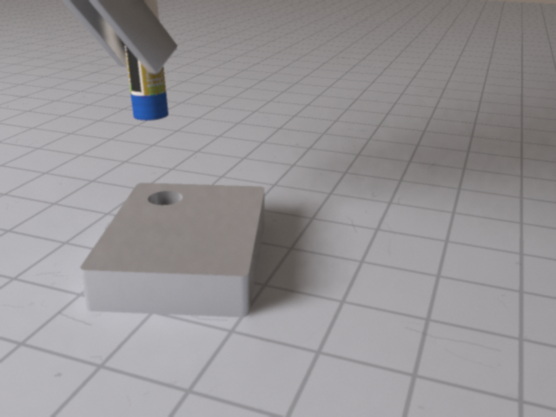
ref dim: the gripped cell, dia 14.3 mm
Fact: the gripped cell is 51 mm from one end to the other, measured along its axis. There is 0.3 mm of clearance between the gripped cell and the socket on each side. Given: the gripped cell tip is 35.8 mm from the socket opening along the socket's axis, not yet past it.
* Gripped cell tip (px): (151, 116)
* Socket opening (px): (165, 197)
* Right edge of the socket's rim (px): (182, 196)
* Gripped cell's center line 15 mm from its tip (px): (147, 80)
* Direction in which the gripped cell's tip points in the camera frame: [0.02, 0.92, 0.40]
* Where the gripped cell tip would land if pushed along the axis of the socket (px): (157, 195)
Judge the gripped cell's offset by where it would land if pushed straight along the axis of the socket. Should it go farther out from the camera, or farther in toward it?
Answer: Farther in toward the camera, 3.1 mm.
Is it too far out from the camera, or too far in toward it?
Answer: Too far out from the camera, 3.1 mm.
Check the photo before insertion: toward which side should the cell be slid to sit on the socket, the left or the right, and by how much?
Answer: The right, 3.0 mm
